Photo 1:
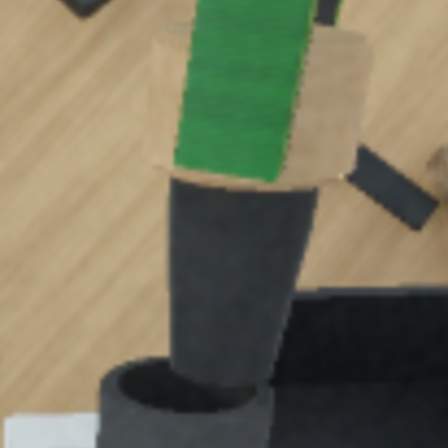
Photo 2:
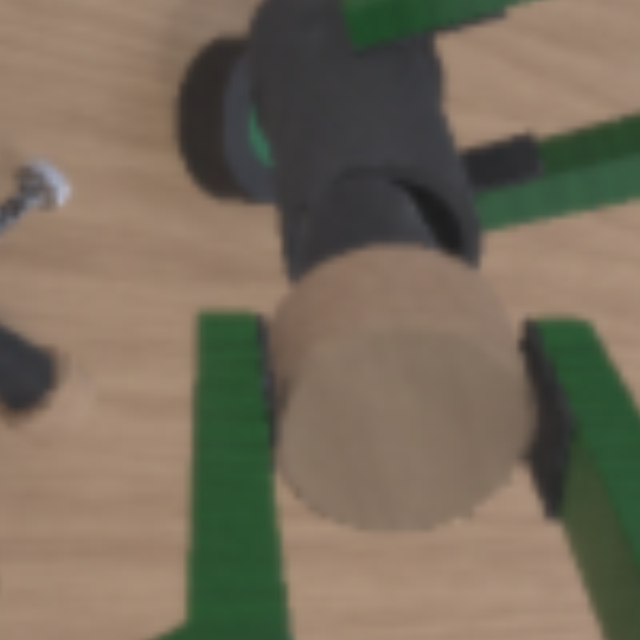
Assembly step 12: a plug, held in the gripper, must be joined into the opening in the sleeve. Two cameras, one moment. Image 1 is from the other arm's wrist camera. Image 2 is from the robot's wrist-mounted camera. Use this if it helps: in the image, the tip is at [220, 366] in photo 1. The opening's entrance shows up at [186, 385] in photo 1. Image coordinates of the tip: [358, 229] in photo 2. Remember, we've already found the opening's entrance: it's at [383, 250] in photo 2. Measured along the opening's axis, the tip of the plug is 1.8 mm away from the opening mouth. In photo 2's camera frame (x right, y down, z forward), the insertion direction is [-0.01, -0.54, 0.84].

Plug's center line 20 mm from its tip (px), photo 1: [241, 203]
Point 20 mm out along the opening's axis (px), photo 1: [201, 222]
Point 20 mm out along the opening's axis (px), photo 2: [406, 352]
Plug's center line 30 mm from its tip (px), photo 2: [392, 384]
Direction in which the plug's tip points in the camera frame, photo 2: [-0.01, -0.52, 0.85]
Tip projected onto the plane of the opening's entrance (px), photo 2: [357, 221]
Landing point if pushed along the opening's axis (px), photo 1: [219, 380]

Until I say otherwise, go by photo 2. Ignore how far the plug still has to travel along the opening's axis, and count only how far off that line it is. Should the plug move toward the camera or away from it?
away

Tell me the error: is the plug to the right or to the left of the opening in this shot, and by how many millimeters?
To the left, 2.1 millimeters

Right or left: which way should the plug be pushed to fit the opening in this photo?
It should be pushed to the right.

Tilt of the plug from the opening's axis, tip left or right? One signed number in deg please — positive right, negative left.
0

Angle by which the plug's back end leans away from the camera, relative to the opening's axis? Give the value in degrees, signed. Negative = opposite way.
-1

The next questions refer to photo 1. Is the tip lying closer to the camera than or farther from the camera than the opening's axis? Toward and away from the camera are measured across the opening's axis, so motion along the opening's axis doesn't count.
Farther

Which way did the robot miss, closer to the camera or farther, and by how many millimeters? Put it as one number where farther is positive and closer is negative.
+2.6 mm
